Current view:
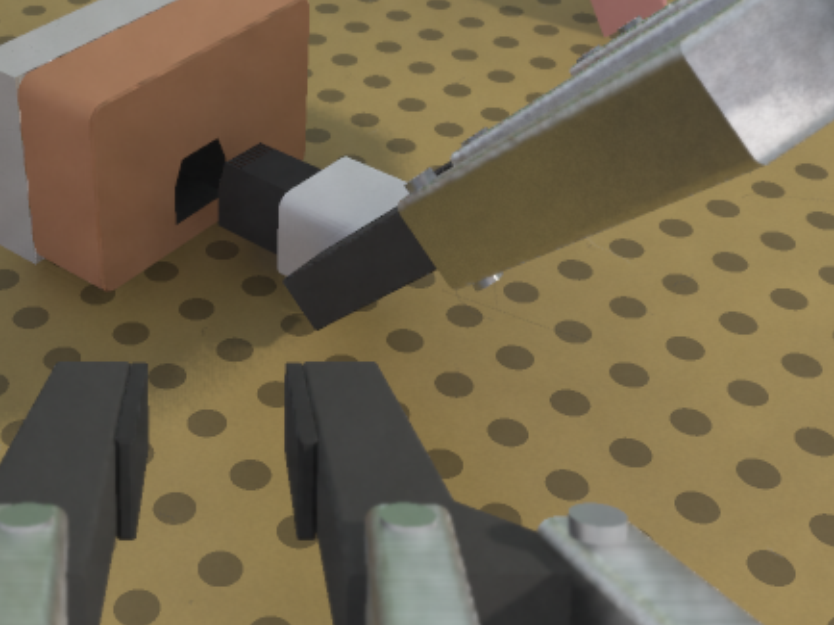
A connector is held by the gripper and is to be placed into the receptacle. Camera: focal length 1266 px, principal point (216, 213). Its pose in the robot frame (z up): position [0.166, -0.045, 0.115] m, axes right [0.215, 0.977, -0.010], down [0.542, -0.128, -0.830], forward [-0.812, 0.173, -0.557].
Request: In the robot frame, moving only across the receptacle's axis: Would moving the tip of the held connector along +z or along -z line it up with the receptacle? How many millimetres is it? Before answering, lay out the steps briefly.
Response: Move toward the bottom of the picture ≈ 3.0 mm, along [0.39, -0.51, -0.77]
Move to the far side ≈ -3.3 mm, along [-0.46, 0.61, -0.64]
z: 3.0 × -0.77 + -3.3 × -0.64 = -0.2 mm
=> 0.2 mm -z
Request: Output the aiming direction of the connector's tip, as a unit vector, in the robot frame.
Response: [-0.82, -0.57, -0.01]
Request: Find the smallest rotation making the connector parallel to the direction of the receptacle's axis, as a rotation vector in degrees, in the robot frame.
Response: [0, 0, 2]
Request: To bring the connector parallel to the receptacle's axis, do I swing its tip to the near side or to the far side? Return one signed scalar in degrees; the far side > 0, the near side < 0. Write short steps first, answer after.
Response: Tip at (242, 181)
20 mm back along its center line: (320, 217)
If it were straight, that would be at (322, 217)
The difference has a component of 1.6 px to the near side
At about 2.5 px/mm, that's 1.6 / 2.5 = 0.6 mm
Its rear end leans asin(0.6 / 20) = 2° that way, so its tip points to the far side
=> -2
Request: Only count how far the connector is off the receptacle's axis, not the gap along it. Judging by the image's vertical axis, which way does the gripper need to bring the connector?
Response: Down
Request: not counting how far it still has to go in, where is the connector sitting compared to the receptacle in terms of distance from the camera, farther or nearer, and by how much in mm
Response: farther, 3.3 mm
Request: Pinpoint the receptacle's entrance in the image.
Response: (200, 179)
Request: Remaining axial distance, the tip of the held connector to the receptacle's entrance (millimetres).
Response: 7.1 mm
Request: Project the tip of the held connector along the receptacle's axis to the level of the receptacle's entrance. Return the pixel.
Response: (215, 169)
